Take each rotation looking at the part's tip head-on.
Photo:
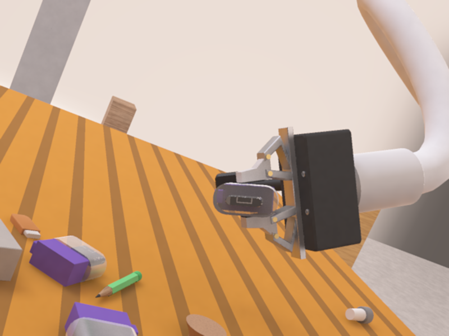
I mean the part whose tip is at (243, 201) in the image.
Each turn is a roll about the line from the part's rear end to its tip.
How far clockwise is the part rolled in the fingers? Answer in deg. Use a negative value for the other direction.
+10
